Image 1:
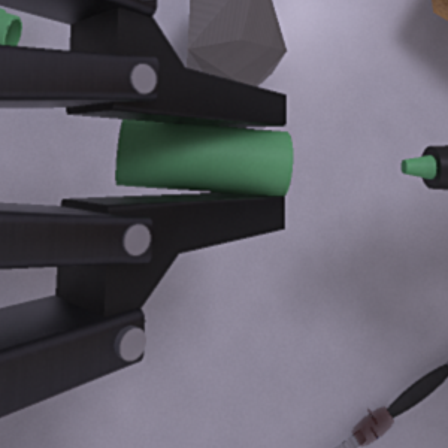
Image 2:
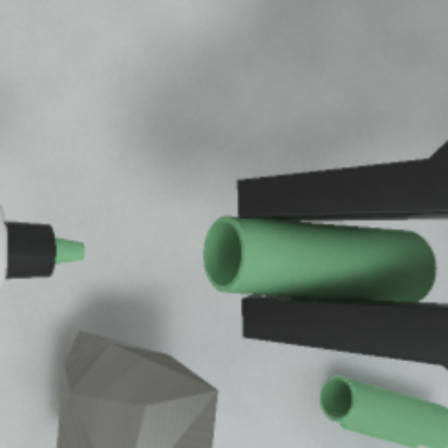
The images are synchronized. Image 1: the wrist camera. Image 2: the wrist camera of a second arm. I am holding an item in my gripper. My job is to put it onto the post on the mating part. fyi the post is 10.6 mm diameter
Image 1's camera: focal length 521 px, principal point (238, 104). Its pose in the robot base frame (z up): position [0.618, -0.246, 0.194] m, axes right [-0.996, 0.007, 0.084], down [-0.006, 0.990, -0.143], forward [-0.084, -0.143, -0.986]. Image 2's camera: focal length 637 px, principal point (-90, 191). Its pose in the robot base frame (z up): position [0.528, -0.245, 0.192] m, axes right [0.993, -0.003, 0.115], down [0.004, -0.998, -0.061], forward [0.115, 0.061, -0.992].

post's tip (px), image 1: (403, 166)
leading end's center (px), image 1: (285, 164)
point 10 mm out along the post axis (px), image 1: (360, 165)
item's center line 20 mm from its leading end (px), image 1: (192, 157)
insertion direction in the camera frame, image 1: [0.99, 0.03, 0.13]
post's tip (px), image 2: (82, 251)
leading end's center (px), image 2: (222, 253)
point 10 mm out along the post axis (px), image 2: (136, 252)
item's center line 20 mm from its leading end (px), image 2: (326, 261)
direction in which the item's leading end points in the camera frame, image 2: [-0.99, -0.08, -0.06]
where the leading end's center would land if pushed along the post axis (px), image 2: (81, 251)
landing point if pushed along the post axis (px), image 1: (402, 166)
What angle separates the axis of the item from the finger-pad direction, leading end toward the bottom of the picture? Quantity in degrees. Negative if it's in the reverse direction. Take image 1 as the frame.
3.2
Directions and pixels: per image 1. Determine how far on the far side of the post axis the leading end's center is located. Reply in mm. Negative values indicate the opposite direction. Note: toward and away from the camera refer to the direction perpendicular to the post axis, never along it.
0.5
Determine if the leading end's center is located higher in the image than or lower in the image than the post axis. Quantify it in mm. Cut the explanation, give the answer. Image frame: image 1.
0.0 mm
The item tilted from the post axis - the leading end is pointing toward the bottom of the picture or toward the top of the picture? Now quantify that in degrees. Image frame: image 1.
3.2 deg down
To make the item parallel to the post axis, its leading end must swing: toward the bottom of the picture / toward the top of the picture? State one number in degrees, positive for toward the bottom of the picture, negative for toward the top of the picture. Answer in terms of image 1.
-3.2
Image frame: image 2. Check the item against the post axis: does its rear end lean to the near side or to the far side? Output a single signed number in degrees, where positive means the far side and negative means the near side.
0.0
